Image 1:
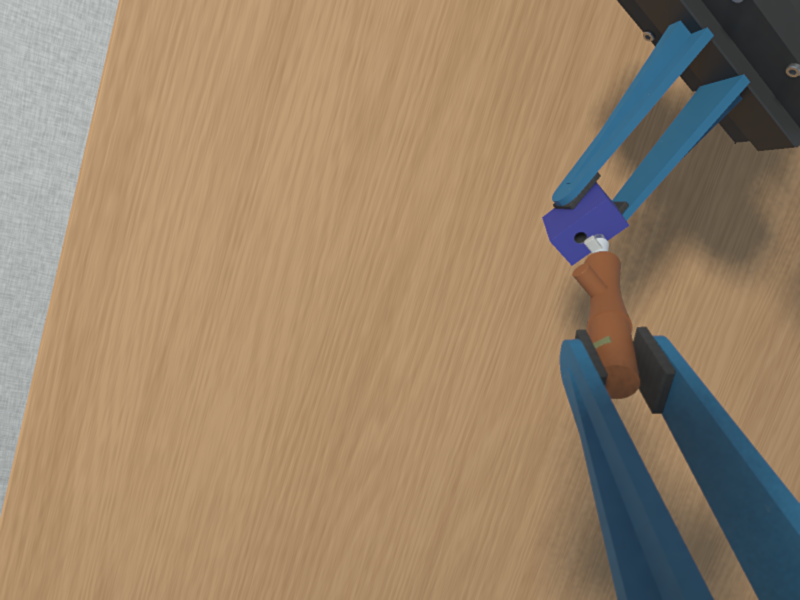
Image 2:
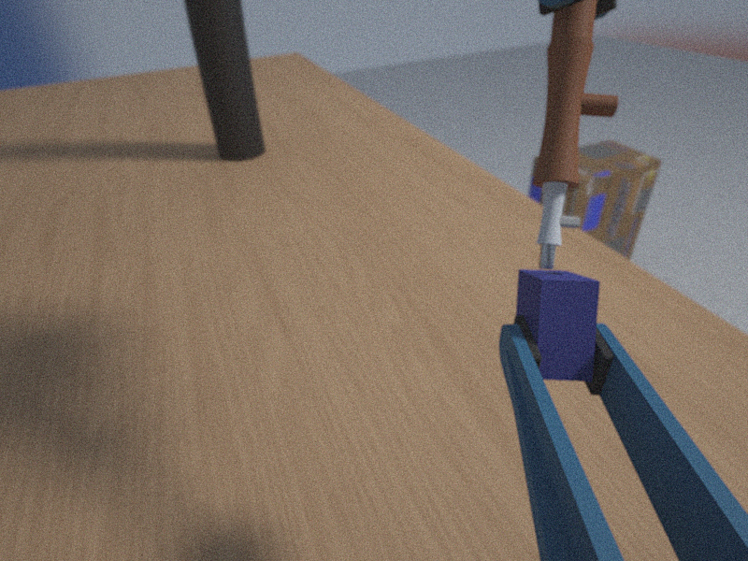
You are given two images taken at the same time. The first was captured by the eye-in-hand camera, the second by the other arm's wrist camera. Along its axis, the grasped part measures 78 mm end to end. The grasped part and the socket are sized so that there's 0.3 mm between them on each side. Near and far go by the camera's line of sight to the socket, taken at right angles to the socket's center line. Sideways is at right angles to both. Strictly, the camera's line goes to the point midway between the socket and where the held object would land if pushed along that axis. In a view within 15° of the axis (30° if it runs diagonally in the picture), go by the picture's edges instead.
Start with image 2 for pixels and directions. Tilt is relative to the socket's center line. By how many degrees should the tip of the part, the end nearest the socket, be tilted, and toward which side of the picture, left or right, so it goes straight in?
2° to the right
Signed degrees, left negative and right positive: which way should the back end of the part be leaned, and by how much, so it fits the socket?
-2°
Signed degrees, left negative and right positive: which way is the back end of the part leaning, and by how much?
+2°
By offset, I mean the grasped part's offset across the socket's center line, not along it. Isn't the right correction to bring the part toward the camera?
No
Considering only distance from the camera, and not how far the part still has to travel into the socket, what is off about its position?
It is too close to the camera
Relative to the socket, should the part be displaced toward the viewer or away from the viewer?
Away from the viewer
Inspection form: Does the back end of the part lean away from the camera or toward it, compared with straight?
The back end leans 8° away from the camera.
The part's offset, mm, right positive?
-2.1 mm
